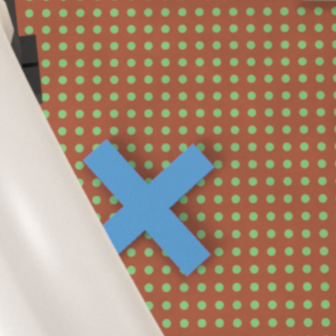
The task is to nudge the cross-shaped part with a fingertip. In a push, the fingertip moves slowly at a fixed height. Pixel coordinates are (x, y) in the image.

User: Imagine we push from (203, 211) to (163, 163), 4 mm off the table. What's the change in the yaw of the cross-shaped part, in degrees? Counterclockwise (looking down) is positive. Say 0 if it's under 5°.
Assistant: 32
